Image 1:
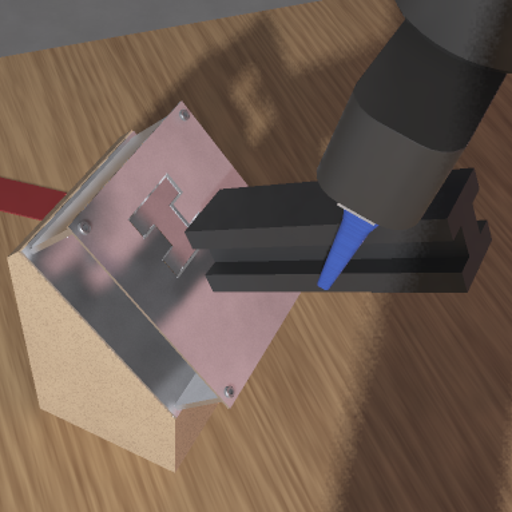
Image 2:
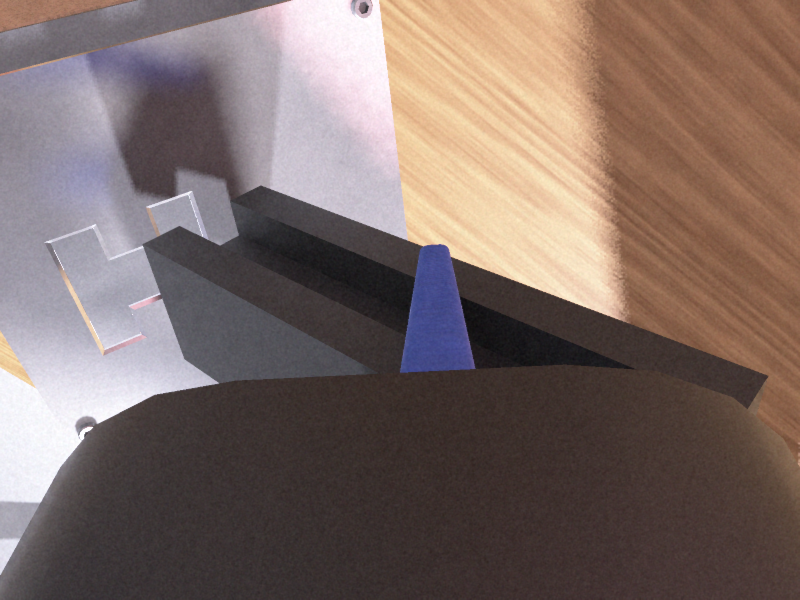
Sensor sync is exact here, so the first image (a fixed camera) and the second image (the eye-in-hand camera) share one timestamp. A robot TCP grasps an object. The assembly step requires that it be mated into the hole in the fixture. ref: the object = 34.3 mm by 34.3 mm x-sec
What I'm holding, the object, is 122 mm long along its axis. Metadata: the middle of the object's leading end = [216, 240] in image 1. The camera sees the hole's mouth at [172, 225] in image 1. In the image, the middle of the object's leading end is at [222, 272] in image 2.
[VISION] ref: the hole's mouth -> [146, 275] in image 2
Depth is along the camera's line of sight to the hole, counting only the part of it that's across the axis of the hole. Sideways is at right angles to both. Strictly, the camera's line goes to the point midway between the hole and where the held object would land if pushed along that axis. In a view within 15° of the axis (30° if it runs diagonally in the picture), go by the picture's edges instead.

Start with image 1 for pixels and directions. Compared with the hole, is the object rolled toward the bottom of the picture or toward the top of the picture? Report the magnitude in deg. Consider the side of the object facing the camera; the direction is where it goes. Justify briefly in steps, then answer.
Across its tip, its midline runs from [202, 209] to [229, 269]
Matched to the hole, that would run from [201, 210] to [230, 268]
So it's rolled about 2° toward the top of the picture
=> up, 2°
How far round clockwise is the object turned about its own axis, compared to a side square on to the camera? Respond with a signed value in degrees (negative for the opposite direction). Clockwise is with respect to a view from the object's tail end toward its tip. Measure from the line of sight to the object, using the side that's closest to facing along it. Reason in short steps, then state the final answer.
Across its tip, its midline runs from [202, 209] to [229, 269]
Square to the camera, that would run from [214, 203] to [217, 276]
So it's rolled about 35° counterclockwise
=> -35
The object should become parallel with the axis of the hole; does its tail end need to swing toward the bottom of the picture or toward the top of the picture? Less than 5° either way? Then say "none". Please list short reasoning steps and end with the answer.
Tip at [216, 240]
50 mm back along its center line: [309, 236]
If it were straight, that would be at [292, 209]
The difference has a component of 31.8 px toward the bottom of the picture
At about 2.33 px/mm, that's 31.8 / 2.33 = 13.6 mm
Its tail end leans asin(13.6 / 50) = 16° that way, so its tip points toward the top of the picture
=> up
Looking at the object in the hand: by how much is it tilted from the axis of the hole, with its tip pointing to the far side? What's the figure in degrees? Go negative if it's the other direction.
-7
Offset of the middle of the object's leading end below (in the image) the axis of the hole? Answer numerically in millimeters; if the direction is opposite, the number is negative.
+14.6
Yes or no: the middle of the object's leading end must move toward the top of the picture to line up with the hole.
yes
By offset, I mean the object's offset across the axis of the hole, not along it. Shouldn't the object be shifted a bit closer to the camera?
Yes
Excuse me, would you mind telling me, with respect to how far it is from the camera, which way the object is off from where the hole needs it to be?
Too far from the camera
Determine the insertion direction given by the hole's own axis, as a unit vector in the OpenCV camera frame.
[-0.64, 0.19, 0.74]
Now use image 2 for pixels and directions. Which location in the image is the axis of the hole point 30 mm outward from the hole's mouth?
[178, 333]
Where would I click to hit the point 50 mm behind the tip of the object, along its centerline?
[362, 345]
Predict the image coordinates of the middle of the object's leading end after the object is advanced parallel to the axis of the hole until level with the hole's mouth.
[204, 247]
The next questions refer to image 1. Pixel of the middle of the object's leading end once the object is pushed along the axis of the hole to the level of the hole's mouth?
[195, 248]
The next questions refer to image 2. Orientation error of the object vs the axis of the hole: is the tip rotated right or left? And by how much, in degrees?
left, 17°
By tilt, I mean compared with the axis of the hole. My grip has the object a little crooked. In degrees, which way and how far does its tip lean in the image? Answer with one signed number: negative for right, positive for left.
17°
